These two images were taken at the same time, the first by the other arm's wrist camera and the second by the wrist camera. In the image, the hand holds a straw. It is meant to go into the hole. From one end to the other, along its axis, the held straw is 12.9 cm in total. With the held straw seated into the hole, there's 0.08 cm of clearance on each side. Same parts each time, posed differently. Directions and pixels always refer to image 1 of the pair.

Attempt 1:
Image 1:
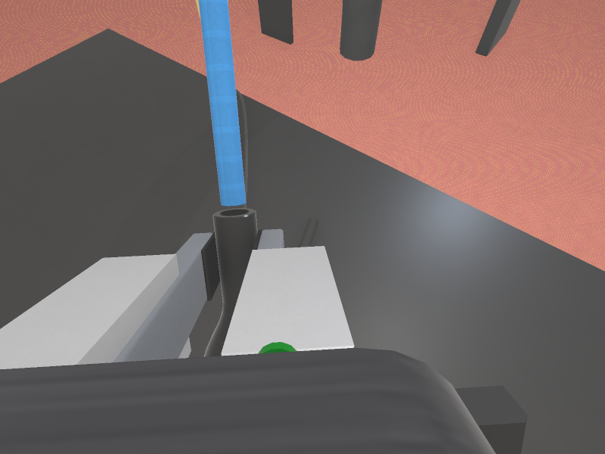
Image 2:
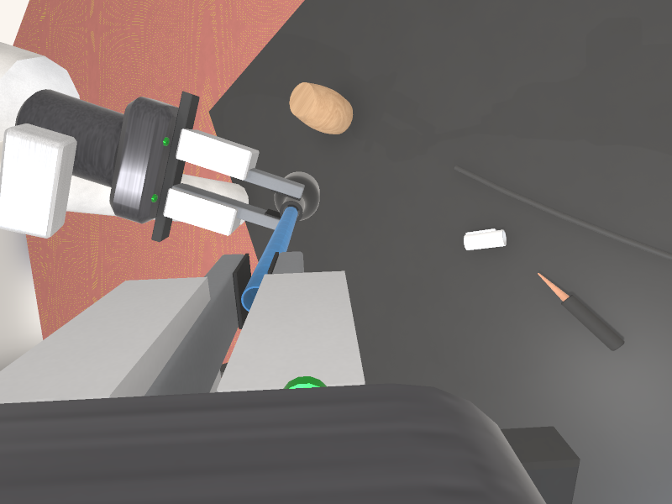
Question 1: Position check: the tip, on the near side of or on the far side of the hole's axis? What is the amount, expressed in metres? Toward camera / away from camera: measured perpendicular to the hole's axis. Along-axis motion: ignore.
0.000 m
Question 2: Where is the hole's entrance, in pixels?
[234, 212]
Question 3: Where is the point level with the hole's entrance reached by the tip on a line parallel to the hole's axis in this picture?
[234, 212]
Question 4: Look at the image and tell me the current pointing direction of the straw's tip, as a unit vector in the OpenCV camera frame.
[0.05, 0.96, 0.26]

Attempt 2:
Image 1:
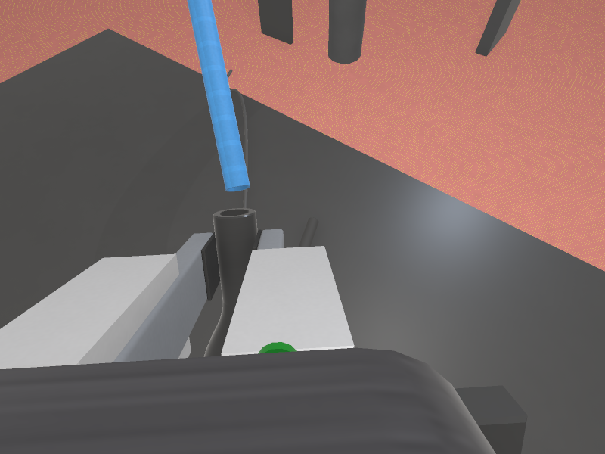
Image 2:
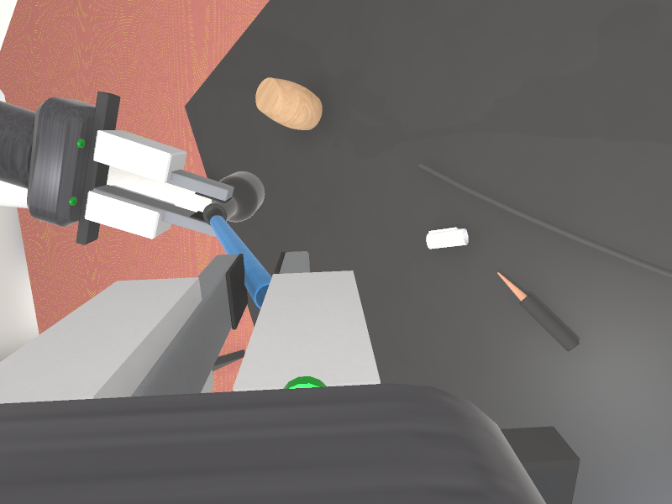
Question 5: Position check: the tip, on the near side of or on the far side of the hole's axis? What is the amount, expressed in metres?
far side, 0.003 m
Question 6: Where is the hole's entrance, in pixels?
[234, 212]
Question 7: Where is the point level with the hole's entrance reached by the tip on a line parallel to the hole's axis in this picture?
[240, 209]
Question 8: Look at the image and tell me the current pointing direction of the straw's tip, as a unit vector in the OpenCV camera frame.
[0.21, 0.98, -0.06]
